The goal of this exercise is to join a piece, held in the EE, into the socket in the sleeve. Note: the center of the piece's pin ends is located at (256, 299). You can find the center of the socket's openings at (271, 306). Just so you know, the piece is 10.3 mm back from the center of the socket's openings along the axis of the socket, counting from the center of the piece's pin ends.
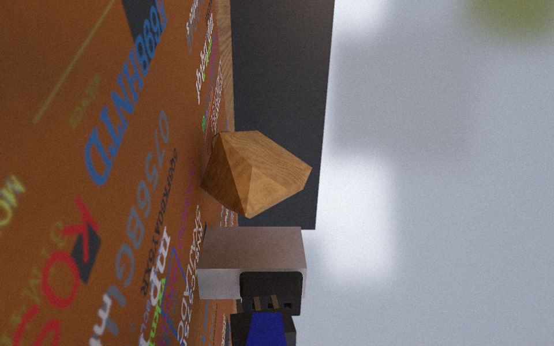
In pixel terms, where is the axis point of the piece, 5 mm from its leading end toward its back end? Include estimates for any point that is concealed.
(257, 306)
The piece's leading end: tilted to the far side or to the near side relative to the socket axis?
far side
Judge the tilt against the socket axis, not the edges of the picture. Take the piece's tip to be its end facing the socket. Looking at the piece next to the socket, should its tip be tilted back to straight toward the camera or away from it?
Its tip should be tilted back toward the camera.
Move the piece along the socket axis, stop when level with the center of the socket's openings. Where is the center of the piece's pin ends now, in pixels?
(256, 282)
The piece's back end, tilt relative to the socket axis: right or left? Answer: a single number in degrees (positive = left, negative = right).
-8.6
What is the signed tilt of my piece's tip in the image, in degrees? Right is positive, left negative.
-8.6°
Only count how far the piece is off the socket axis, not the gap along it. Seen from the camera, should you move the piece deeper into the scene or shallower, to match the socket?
Deeper
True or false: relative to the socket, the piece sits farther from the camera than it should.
False
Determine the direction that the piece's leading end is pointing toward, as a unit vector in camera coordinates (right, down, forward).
[-0.18, -0.33, 0.93]
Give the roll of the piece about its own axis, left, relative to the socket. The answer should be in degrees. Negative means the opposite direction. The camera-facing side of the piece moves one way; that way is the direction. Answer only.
0.0
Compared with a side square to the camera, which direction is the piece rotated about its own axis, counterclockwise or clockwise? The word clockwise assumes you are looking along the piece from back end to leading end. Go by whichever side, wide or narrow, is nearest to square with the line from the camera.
clockwise
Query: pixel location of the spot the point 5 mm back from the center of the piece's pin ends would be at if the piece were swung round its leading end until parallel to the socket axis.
(255, 307)
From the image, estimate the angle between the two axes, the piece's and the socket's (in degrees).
11.5
